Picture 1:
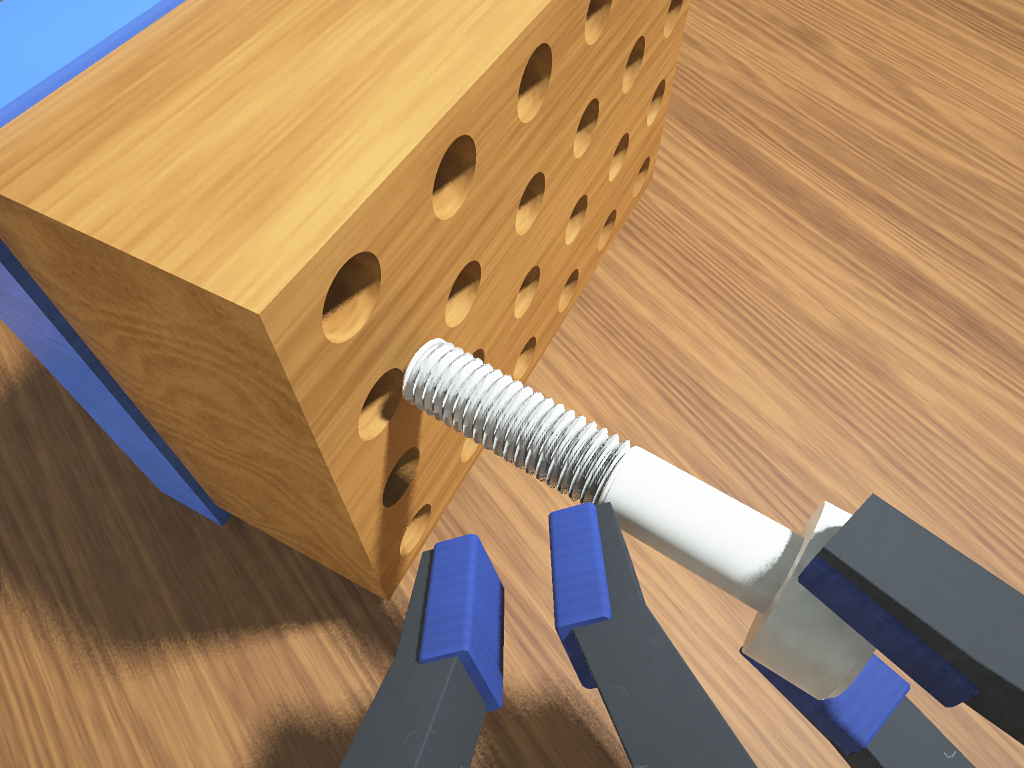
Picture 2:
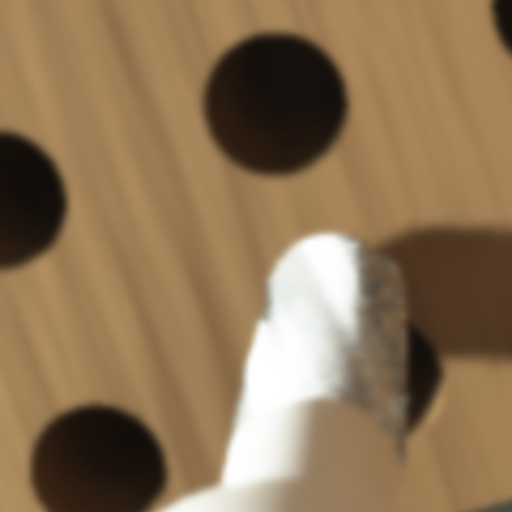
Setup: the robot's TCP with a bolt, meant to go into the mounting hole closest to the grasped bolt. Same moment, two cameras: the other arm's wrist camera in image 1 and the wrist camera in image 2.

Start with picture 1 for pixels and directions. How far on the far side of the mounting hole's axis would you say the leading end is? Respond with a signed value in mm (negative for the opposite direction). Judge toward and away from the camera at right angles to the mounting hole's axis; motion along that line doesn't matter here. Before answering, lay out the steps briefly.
Picture 1: leading end at (423, 369), mounting hole at (381, 404)
Picture 2: leading end at (337, 297), mounting hole at (372, 383)
Let g be the gap along the axis, d the offset away from picture 1's camera, and s the offset downward in picture 1
s ≈ -10.5 mm
In picture 1 it looks 4.7 mm out along the axis: 0.92 g + 0.39 d + 0.01 s = 4.7
In picture 2 it looks -9.5 mm out along the axis: 0.25 g - 0.73 d + 0.64 s = -9.5
Solving: g = 3.2 mm, d = 4.9 mm
Answer: 4.9

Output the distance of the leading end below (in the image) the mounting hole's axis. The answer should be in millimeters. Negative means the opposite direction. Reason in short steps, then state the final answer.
Leading end at (423, 369), mounting hole at (381, 404)
Gap along the axis ≈ 3.2 mm
Pushed straight in, it lands at (411, 363)
Its miss has a component of 49.3 px toward the top of the picture
Scale that way ≈ 4.68 px/mm
Offset = 49.3 / 4.68 = 10.5 mm
Answer: -10.5

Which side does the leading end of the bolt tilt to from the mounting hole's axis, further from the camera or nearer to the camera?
further

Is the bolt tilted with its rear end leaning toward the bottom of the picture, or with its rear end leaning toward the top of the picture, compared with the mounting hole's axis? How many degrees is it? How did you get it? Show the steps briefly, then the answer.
Leading end at (423, 369)
50 mm back along its center line: (625, 485)
If it were straight, that would be at (637, 467)
The difference has a component of 22.2 px toward the bottom of the picture
At about 5.1 px/mm, that's 22.2 / 5.1 = 4.4 mm
Its rear end leans asin(4.4 / 50) = 5° that way, so its leading end points toward the top of the picture
Answer: down, 5°
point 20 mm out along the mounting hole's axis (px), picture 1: (464, 443)
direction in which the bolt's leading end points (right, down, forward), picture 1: [-0.82, -0.45, 0.35]
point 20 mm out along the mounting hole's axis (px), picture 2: (370, 430)
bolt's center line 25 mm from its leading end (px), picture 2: (327, 378)
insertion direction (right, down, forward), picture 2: [0.08, -0.18, 0.98]
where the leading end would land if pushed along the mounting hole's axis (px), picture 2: (338, 291)

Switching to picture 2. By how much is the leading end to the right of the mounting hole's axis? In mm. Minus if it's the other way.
-4.1

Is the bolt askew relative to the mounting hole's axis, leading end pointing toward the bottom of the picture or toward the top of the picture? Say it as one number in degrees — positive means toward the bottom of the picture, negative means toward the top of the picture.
-7

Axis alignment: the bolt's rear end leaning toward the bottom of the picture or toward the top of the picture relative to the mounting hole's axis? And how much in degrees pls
down, 7°
